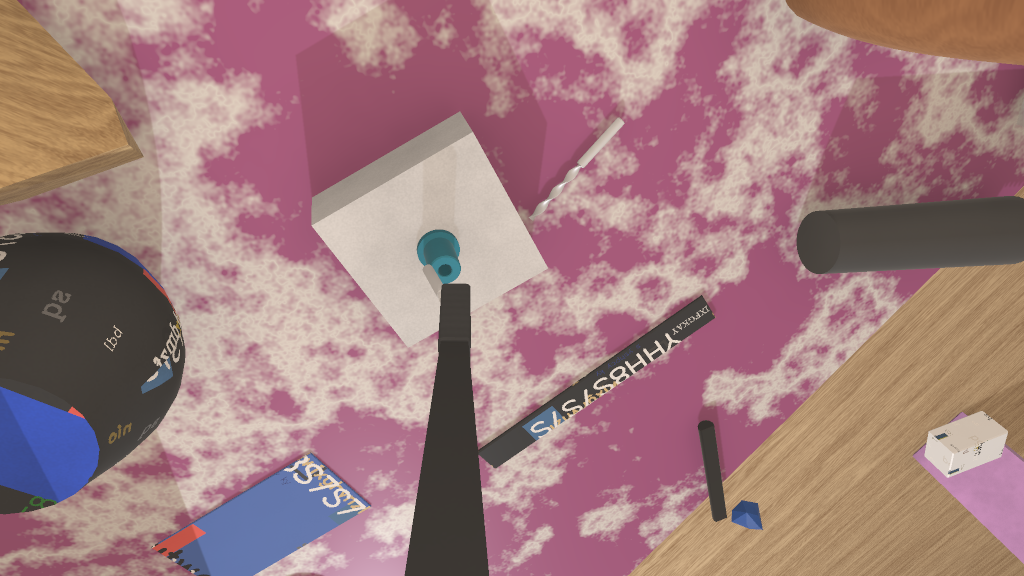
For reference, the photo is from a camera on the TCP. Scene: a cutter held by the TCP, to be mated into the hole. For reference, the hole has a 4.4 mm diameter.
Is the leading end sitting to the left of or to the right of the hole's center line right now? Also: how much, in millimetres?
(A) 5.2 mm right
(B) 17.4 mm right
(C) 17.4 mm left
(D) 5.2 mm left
D
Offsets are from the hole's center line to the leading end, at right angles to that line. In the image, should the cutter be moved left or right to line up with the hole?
Right
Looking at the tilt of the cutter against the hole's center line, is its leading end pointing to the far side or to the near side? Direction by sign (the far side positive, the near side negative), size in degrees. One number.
8
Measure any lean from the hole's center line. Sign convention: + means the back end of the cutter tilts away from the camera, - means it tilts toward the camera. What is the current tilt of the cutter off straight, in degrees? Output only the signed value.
-8
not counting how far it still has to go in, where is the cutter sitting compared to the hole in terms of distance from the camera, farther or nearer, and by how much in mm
nearer, 3.2 mm
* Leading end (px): [427, 269]
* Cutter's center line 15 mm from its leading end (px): [437, 286]
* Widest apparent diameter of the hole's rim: 14 px
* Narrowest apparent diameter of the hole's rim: 12 px
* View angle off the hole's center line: 31 degrees
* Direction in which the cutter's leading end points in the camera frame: [-0.31, -0.36, 0.88]
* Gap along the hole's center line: 1.4 mm
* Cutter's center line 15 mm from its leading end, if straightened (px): [434, 293]
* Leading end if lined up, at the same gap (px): [445, 272]
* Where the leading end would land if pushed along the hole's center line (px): [427, 267]
